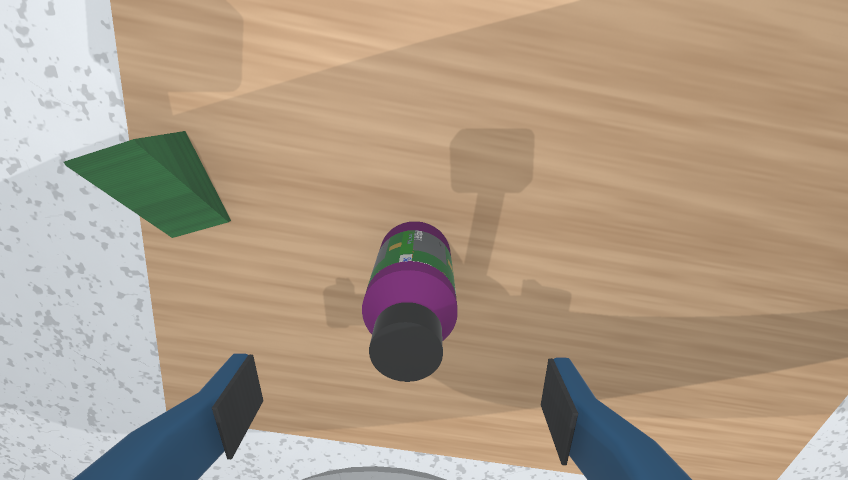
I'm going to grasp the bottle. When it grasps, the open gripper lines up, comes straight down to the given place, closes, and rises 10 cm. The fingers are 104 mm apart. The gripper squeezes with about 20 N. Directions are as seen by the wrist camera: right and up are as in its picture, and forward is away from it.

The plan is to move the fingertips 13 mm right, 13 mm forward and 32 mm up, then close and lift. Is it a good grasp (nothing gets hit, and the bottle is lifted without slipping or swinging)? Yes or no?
No
